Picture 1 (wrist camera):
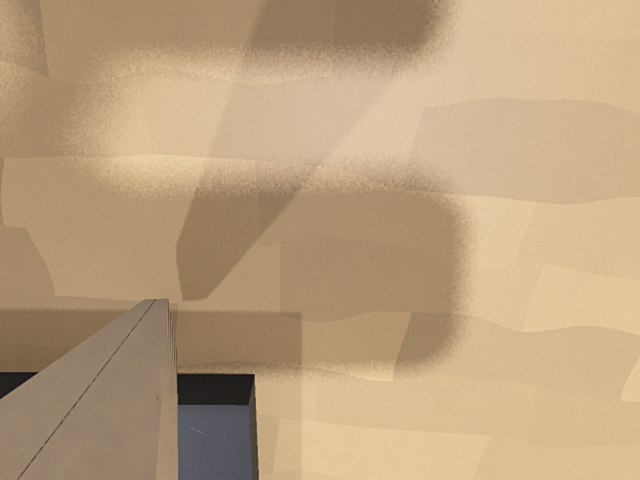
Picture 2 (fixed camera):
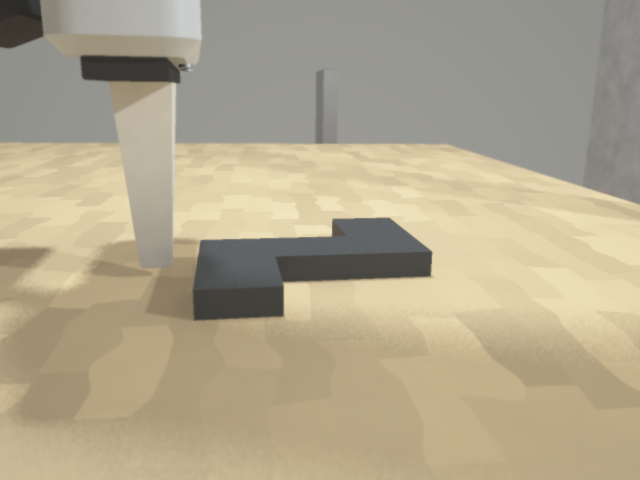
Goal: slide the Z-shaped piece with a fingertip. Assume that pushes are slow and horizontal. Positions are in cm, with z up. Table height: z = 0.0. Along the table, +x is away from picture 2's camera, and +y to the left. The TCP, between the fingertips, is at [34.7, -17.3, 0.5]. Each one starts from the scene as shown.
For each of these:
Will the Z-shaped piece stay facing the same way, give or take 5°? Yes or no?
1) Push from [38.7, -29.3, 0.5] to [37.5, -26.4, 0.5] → Yes
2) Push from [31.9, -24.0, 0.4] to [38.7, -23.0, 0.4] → Yes
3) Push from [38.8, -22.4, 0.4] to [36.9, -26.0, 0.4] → No
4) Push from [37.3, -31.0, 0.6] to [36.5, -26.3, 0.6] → Yes
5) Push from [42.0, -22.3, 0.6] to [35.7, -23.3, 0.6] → Yes
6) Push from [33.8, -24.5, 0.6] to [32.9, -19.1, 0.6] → No
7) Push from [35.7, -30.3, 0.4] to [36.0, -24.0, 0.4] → Yes
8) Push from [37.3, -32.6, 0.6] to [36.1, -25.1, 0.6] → Yes
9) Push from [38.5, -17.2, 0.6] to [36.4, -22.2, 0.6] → No
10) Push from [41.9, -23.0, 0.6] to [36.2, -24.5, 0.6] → No
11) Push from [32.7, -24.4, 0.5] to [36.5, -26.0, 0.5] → No
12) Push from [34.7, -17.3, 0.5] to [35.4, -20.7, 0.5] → Yes
